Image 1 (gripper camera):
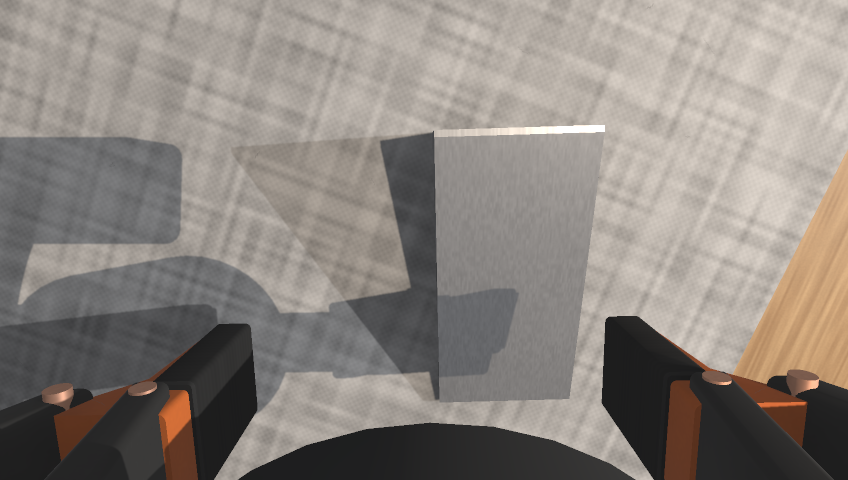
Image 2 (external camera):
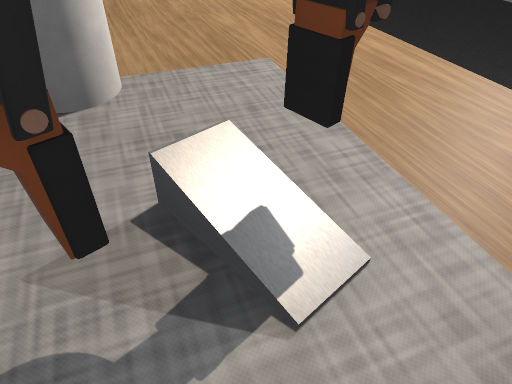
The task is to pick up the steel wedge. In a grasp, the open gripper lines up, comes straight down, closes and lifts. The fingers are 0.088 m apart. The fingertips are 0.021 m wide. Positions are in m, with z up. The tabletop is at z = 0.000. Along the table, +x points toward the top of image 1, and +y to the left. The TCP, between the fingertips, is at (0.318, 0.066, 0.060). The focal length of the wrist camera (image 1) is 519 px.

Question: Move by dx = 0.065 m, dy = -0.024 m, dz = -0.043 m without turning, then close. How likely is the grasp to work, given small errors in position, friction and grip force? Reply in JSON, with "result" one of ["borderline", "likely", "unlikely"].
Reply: {"result": "borderline"}

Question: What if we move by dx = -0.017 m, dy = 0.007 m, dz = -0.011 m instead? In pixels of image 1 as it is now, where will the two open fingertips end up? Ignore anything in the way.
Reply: (244, 407) and (559, 401)
